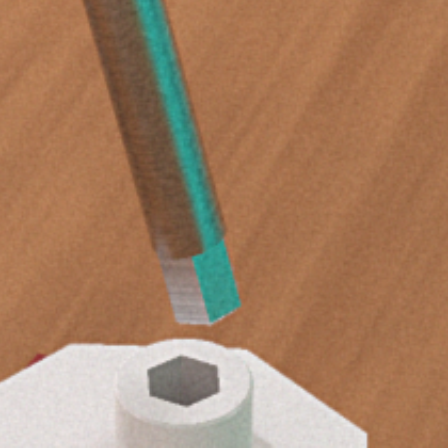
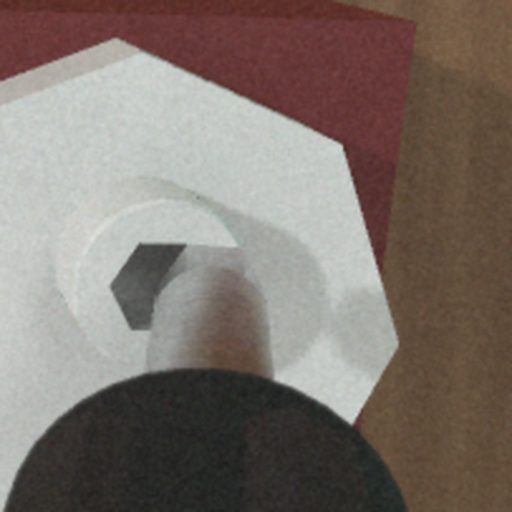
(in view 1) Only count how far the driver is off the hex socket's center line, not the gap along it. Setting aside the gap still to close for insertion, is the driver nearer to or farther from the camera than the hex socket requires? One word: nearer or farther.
farther
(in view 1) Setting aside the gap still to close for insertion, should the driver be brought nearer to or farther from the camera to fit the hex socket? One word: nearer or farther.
nearer
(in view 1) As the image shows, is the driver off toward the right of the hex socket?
Yes
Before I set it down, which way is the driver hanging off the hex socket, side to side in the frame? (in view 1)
Right
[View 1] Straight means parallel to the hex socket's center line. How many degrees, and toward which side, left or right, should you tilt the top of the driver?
14 degrees, right
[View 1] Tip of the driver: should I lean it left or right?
Left.
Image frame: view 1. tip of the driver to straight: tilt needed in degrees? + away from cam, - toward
+6°
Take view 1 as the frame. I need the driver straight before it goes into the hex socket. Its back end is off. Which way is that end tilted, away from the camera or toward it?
Away from the camera.
